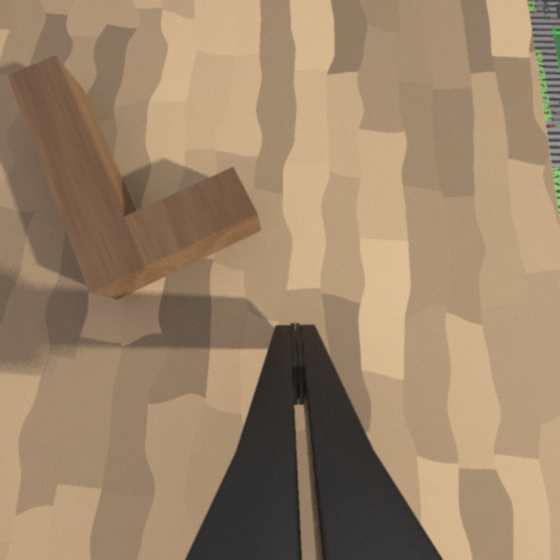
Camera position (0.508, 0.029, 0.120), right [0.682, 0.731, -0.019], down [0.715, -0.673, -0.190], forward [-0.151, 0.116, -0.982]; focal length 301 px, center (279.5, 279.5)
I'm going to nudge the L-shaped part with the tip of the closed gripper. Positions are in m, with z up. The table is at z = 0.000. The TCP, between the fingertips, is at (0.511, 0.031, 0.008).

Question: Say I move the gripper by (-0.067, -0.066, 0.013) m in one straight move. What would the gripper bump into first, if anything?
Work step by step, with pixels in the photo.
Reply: Path of the gripper's tip: (295, 340) to (11, 329)
Height above the table: 0.008 m to 0.021 m
Nothing is in the way.
Answer: Nothing
